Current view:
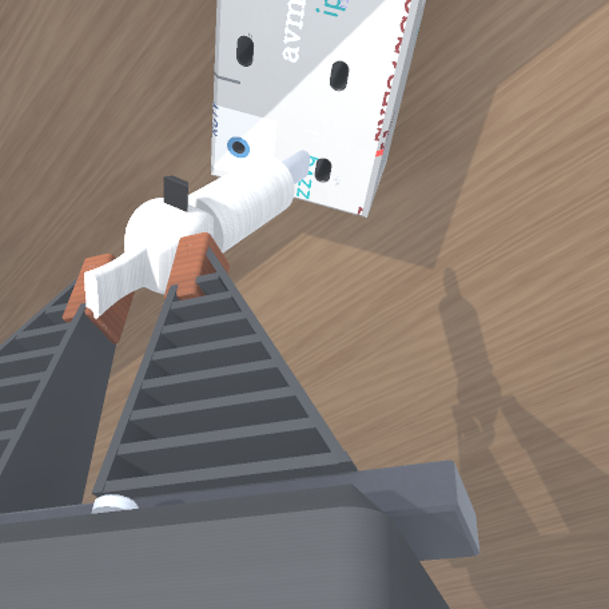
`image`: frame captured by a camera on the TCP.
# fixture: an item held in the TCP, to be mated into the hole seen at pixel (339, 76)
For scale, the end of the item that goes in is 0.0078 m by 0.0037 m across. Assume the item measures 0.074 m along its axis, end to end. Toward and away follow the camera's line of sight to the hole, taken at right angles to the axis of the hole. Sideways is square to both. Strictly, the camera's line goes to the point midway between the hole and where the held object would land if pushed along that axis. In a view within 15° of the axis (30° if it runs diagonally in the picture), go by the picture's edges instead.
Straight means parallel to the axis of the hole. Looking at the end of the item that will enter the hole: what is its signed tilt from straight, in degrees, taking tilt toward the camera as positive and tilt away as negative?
-2°
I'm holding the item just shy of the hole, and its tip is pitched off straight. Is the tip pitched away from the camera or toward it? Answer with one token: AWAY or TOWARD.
AWAY
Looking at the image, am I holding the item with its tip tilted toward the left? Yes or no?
No
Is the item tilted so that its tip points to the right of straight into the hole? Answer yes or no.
yes
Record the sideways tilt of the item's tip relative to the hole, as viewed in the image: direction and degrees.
Right, 17°
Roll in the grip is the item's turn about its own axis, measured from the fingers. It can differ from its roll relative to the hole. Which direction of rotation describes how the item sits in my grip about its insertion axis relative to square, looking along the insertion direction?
Clockwise
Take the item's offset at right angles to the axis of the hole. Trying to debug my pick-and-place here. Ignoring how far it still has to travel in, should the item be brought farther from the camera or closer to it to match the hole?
Closer
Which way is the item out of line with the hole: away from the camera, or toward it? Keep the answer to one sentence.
It is out of line away from the camera.
